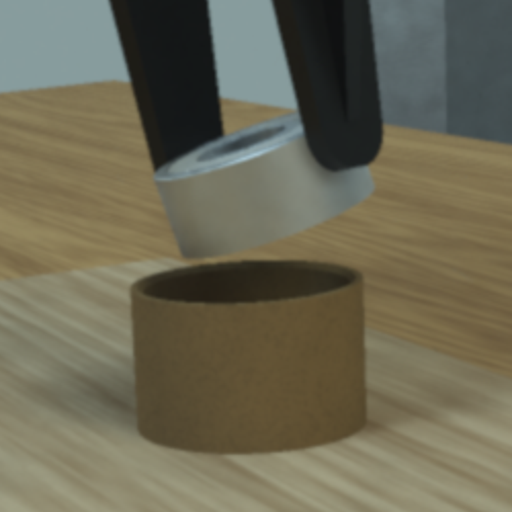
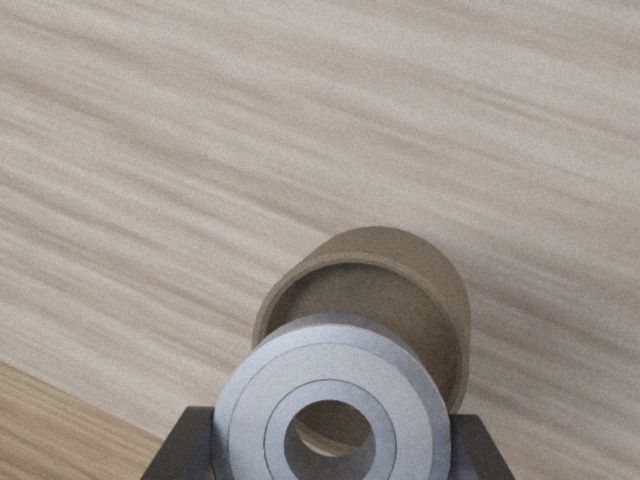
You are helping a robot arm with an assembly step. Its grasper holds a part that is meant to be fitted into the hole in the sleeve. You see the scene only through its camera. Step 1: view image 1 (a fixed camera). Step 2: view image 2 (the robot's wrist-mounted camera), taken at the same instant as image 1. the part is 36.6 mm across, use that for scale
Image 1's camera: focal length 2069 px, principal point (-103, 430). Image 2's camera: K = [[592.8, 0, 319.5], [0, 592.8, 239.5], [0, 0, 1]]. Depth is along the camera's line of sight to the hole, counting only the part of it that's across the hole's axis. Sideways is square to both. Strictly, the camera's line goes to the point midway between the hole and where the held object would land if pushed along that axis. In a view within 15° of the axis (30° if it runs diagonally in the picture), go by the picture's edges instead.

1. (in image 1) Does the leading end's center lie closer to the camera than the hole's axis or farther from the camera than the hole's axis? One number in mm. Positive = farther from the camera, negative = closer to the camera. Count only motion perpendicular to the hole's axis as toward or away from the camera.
3.3
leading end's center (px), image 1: (276, 220)
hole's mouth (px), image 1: (245, 281)
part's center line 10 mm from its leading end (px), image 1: (258, 169)
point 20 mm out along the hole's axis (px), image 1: (241, 172)
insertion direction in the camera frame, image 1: [0.08, 0.96, 0.25]
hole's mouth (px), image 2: (355, 359)
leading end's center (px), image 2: (333, 416)
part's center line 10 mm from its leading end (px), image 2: (331, 434)
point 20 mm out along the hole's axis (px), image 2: (330, 409)
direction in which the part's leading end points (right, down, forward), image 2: [0.06, 0.02, 1.00]
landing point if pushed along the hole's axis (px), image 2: (345, 391)
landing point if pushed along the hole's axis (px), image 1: (278, 276)
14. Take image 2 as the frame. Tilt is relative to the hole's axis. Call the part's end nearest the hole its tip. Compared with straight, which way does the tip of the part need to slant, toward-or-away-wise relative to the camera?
Toward the camera
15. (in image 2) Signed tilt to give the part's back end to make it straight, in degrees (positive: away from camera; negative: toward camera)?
+16°
